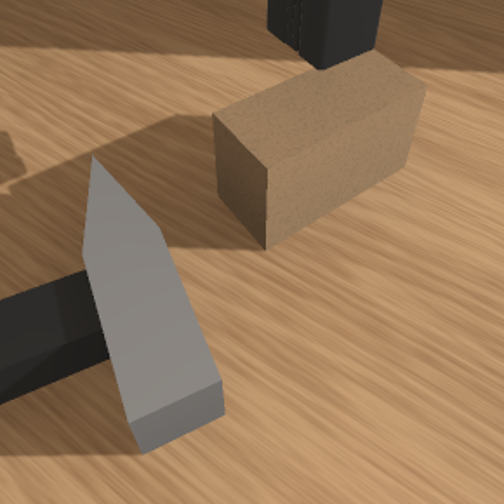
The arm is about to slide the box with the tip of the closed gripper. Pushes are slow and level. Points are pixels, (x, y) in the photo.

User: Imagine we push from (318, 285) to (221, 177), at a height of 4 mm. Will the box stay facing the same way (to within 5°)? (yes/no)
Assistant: no
